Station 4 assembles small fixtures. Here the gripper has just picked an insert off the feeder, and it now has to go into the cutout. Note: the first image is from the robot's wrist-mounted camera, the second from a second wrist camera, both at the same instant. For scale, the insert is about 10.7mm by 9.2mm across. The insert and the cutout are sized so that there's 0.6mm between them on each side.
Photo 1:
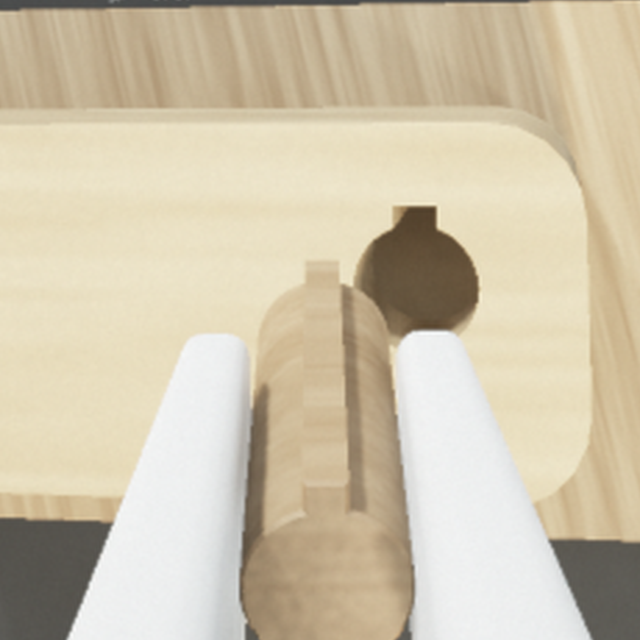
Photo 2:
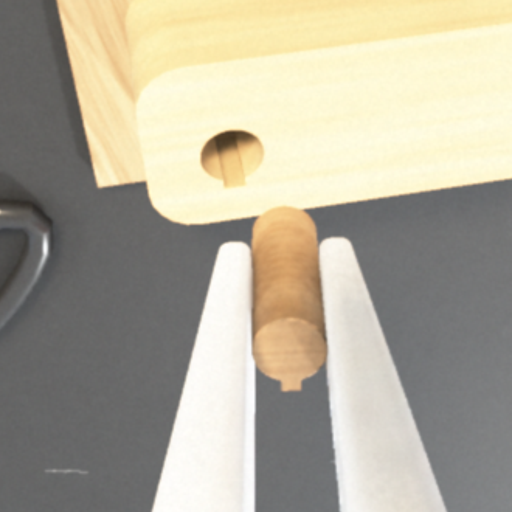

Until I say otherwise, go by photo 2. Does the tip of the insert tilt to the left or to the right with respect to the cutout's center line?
Right
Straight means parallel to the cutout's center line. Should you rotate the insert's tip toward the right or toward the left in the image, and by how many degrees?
Toward the left, 6°
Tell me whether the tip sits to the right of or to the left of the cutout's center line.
Right
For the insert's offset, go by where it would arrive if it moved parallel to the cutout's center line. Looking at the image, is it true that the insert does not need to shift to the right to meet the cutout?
Yes
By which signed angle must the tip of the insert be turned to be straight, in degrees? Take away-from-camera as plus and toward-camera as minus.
-15°
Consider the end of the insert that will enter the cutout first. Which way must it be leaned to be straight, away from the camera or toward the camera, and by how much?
Toward the camera, 15°
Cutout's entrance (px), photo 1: (415, 287)
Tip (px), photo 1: (323, 341)
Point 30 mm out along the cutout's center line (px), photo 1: (375, 367)
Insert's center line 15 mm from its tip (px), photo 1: (325, 451)
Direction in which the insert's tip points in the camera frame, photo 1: [0.00, -0.17, 0.98]
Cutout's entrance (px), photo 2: (232, 155)
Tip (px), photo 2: (284, 233)
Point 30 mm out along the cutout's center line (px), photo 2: (262, 289)
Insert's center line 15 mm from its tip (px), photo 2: (286, 288)
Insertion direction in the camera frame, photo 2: [-0.15, -0.68, 0.71]
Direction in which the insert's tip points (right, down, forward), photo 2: [0.01, -0.50, 0.87]
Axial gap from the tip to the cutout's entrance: 19.9 mm
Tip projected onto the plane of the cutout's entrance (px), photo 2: (261, 149)
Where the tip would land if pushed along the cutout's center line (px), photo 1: (357, 292)
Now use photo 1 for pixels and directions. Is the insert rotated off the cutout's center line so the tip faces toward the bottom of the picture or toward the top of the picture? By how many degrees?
14° up
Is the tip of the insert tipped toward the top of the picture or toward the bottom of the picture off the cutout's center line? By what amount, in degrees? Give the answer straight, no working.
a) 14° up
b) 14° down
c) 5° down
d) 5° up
a
